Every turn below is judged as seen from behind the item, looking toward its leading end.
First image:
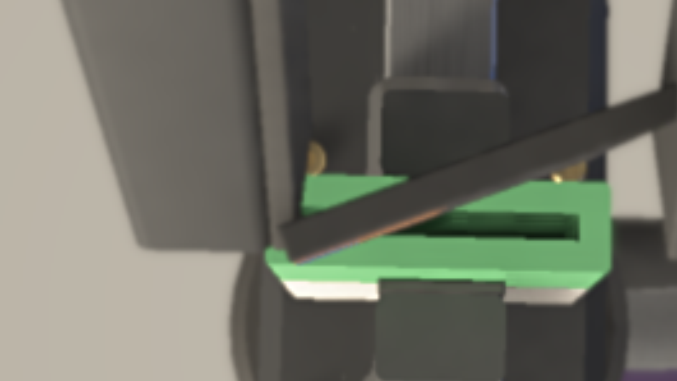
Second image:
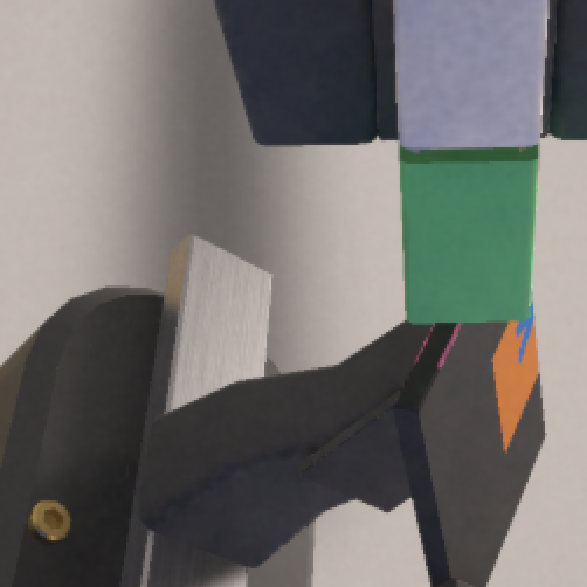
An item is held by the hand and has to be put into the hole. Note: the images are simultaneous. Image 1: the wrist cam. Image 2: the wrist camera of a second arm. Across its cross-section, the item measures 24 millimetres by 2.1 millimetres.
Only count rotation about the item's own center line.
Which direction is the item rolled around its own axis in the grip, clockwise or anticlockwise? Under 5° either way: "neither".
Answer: anticlockwise
